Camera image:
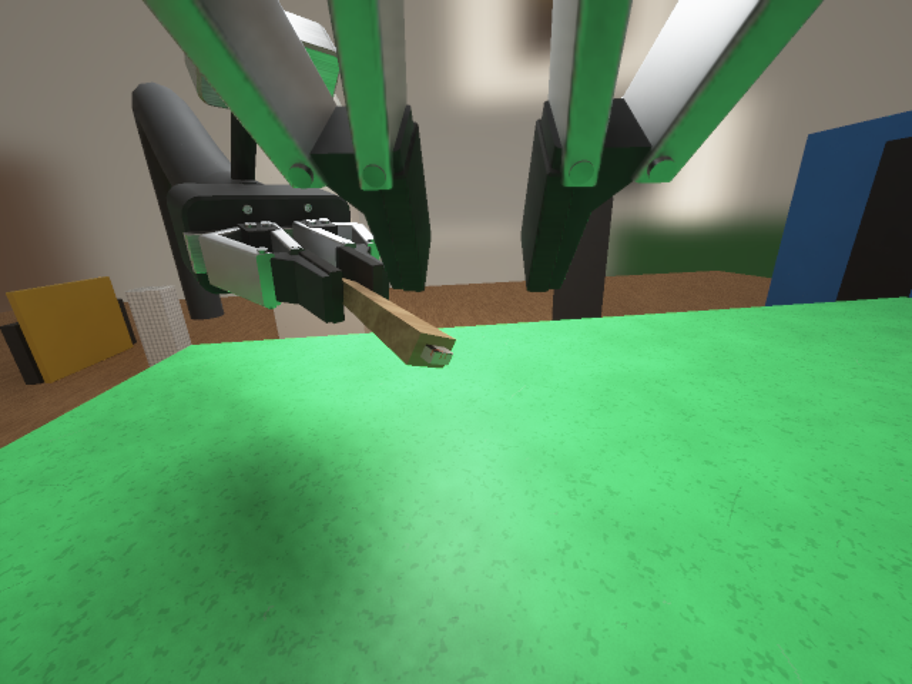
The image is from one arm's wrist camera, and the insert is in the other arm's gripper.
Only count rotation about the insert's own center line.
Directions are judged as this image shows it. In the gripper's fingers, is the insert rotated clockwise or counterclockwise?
Clockwise
